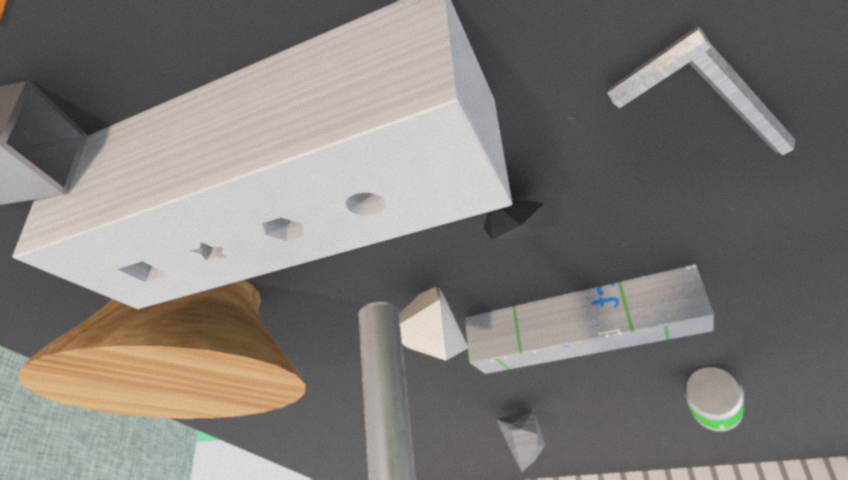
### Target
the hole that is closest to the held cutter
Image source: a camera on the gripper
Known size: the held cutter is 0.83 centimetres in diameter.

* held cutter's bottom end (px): (378, 307)
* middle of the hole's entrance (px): (365, 204)
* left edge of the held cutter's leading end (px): (362, 309)
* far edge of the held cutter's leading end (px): (378, 313)
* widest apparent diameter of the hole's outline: 40 px
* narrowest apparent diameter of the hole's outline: 23 px
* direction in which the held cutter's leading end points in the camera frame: [-0.12, -0.88, 0.45]
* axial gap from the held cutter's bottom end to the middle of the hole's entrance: 2.3 cm
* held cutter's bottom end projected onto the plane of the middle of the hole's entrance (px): (377, 213)
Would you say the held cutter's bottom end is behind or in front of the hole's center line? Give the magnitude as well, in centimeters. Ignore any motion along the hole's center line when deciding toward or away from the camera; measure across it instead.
behind, 0.4 cm
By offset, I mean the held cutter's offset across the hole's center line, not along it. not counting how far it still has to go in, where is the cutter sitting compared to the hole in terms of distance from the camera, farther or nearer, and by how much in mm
farther, 4 mm
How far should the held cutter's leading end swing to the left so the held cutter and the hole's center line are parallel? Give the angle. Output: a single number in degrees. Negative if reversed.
-4
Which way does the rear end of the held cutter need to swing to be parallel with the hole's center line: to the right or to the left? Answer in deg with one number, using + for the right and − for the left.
-4
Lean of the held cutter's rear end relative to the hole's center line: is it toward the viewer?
no
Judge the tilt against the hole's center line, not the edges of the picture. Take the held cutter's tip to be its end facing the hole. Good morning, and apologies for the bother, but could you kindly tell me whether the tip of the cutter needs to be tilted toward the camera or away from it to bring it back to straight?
Away
